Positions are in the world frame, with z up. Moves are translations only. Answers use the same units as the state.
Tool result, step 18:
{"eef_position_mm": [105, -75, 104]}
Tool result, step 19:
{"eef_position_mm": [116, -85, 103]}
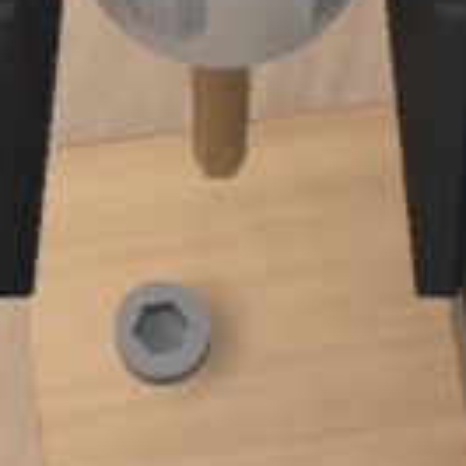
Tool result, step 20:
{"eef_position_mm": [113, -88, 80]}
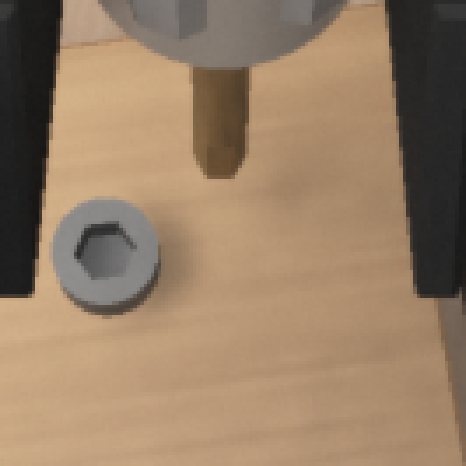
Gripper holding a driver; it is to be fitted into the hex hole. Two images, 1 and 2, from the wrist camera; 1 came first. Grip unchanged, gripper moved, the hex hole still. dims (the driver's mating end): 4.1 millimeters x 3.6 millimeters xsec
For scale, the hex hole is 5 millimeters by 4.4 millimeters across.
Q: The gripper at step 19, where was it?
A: [116, -85, 103]
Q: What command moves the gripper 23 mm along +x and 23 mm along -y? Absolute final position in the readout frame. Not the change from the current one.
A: [136, -111, 80]
